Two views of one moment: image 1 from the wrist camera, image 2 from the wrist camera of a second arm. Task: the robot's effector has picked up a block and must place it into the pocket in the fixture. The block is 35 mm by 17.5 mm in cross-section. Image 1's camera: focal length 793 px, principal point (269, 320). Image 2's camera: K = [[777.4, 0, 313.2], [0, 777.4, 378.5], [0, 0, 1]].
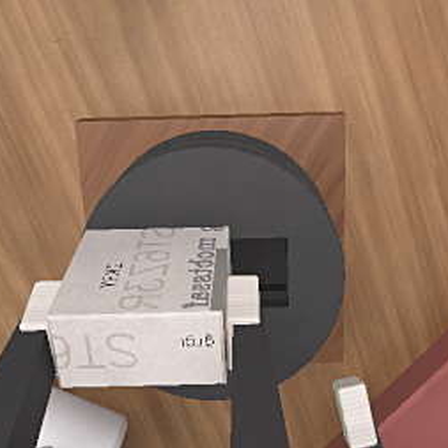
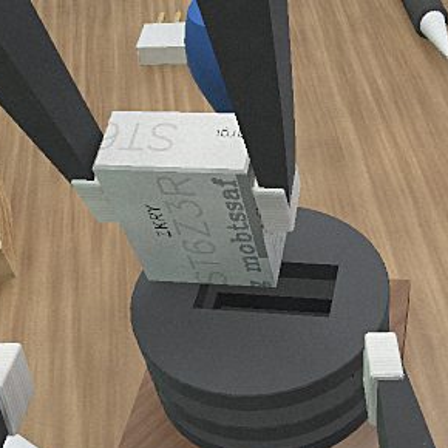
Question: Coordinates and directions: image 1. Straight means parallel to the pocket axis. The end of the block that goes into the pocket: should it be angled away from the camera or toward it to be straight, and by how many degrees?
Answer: Away from the camera, 9°

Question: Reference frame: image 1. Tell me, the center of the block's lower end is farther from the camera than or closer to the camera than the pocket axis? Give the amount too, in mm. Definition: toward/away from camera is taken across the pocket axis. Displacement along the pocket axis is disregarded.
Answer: Closer, 1.3 mm

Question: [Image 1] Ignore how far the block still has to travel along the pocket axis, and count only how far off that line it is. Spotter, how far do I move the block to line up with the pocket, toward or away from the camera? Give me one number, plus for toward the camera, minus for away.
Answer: -1.3 mm

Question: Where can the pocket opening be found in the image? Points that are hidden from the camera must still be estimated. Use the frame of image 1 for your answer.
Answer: (218, 274)

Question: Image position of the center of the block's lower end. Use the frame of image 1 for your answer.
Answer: (160, 259)

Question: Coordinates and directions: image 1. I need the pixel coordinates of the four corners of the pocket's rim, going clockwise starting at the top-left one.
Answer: (144, 241), (288, 237), (289, 307), (150, 311)

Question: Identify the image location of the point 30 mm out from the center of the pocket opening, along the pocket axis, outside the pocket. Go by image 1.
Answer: (212, 314)

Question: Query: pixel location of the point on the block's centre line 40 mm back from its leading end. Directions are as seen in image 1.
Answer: (140, 342)

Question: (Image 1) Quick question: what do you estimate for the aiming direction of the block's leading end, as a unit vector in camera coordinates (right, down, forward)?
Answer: [-0.01, -0.50, 0.87]

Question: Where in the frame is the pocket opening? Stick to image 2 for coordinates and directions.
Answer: (266, 286)

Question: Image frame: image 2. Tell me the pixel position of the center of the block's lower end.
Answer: (218, 258)

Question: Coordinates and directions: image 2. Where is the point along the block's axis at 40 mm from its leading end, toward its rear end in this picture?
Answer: (180, 151)

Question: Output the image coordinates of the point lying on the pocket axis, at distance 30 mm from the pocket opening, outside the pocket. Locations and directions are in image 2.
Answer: (251, 197)

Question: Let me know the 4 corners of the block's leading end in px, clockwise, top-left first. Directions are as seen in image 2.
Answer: (165, 231), (283, 237), (274, 286), (152, 279)

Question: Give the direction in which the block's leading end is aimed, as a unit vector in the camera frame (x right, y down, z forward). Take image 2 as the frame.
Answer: [0.11, 0.46, 0.88]

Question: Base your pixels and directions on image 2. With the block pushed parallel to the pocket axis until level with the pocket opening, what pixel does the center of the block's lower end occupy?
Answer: (220, 268)

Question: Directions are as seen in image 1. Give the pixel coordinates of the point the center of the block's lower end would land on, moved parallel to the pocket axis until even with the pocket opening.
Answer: (162, 255)

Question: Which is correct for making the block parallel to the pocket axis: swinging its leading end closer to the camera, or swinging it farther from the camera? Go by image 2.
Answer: Closer

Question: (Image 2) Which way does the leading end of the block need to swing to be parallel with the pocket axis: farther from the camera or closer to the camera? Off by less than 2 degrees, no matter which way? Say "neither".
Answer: Closer
